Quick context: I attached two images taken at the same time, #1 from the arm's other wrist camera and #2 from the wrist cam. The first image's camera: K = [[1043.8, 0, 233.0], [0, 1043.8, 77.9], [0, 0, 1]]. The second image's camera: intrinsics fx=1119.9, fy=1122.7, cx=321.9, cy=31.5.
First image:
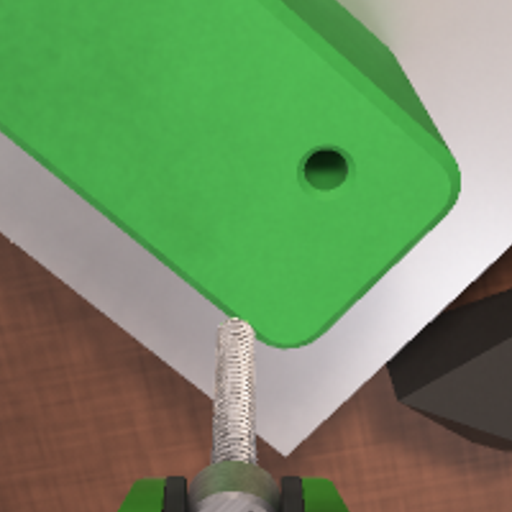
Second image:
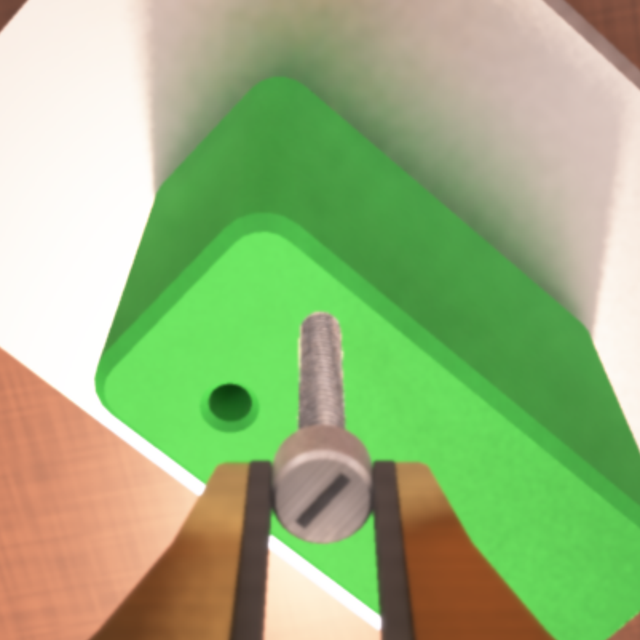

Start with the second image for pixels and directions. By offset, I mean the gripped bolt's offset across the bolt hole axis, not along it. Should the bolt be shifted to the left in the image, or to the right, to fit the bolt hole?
It should be shifted to the left.
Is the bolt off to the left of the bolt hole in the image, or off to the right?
It's off to the right.
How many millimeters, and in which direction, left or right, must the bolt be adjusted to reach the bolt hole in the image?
8.6 mm, left
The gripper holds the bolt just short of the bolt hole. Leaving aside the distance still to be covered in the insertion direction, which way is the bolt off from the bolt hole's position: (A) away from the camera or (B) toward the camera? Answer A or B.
B
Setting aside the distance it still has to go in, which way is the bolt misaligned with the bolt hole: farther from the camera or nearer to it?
Nearer
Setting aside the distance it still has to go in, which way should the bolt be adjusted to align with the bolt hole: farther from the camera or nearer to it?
Farther
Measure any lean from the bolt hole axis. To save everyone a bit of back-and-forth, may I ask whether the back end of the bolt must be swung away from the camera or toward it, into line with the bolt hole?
Away
